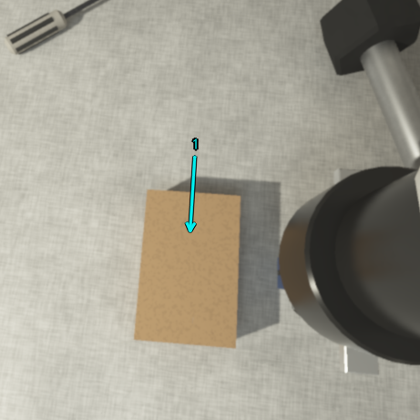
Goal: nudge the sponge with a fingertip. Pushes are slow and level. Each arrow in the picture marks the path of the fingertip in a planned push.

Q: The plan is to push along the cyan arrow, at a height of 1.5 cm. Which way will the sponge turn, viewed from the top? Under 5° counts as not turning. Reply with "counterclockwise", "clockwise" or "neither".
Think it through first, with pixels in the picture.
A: The push goes from (194, 156) to (190, 230).
In the picture, it goes mostly down.
The center of mass is at (187, 266).
The push's line passes through the center of mass.
Pushing down, through the center of mass, slides it with almost no turn.
Answer: neither
